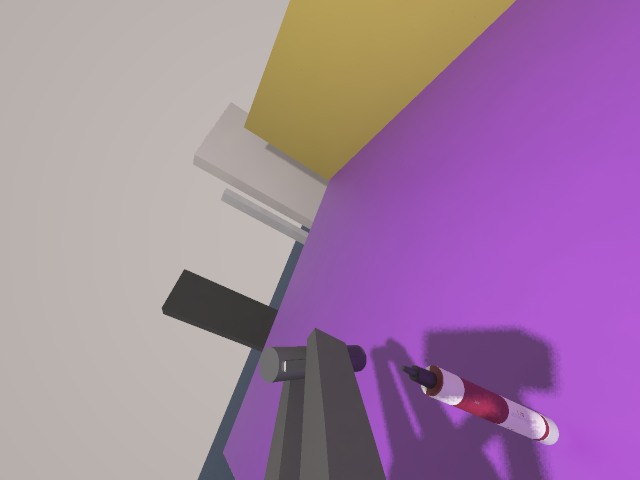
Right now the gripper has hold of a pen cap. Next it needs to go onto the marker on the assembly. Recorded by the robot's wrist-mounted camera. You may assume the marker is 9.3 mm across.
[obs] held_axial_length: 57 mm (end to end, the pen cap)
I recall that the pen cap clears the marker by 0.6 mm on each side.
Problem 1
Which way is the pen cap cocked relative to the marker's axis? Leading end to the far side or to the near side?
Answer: far side
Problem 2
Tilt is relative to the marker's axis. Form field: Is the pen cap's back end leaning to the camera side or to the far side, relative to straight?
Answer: The back end leans 23° to the camera side.
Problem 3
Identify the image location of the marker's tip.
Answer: [402, 367]
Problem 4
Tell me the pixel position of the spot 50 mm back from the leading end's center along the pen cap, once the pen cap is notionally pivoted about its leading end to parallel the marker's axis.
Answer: [273, 322]
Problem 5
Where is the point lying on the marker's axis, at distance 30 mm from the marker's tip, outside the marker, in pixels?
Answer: [359, 348]
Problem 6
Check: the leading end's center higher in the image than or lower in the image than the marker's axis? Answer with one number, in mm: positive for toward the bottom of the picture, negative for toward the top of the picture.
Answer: 4.8
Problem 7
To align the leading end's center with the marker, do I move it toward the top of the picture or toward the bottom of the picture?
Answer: up
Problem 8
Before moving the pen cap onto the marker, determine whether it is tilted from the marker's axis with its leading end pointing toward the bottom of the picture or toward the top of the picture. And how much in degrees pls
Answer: up, 15°
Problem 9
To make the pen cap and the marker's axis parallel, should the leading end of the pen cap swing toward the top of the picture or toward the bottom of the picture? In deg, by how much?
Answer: down, 15°
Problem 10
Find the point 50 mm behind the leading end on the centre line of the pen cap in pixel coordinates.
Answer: [282, 363]
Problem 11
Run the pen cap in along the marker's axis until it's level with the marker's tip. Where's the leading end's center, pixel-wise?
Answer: [397, 375]
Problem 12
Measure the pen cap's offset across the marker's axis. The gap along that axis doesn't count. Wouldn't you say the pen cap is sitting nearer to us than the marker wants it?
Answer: No
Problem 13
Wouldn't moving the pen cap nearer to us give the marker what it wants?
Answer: Yes
